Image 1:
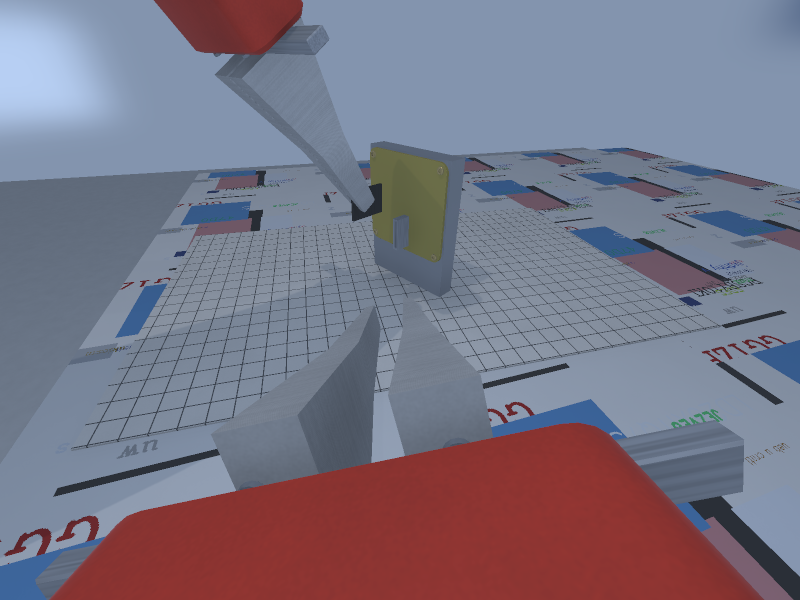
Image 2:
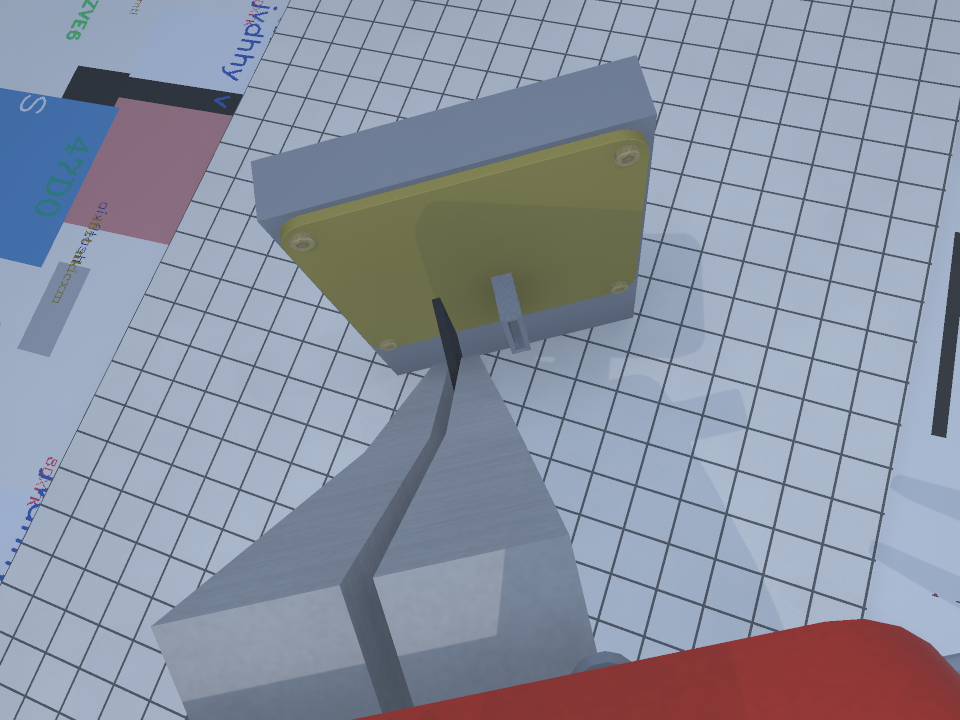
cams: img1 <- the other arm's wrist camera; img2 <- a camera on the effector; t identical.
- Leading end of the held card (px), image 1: x=381, y=197
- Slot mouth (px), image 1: x=395, y=234
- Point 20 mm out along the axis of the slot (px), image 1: x=377, y=241
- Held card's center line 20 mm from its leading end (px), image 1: x=363, y=203
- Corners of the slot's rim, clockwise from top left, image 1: x=394, y=221, x=396, y=221, x=396, y=248, x=394, y=247
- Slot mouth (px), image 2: x=516, y=336
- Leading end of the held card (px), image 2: x=444, y=317
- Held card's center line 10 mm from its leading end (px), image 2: x=453, y=352
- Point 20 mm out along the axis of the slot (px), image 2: x=532, y=401
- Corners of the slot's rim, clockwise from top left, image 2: x=507, y=322, x=516, y=320, x=525, y=349, x=516, y=351
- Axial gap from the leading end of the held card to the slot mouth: 1.0 mm
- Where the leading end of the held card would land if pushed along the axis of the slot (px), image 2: x=444, y=313
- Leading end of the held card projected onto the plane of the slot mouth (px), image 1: x=382, y=197
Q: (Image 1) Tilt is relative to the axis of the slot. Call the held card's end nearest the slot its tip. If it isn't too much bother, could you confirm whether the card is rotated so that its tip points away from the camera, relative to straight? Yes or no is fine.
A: Yes
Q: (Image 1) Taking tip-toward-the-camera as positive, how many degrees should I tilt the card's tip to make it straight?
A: 2 degrees
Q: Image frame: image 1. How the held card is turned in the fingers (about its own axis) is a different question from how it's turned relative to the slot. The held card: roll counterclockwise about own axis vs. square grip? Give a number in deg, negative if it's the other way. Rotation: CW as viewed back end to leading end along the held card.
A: 0
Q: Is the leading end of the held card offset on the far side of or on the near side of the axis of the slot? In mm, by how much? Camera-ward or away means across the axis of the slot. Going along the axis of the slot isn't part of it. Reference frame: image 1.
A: Far side, 0.6 mm
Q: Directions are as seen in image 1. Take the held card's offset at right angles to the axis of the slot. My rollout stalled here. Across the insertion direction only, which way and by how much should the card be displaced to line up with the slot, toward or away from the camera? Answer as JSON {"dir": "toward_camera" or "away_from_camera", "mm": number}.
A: {"dir": "toward_camera", "mm": 0.6}
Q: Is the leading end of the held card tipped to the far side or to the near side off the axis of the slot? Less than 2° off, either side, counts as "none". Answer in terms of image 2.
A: none
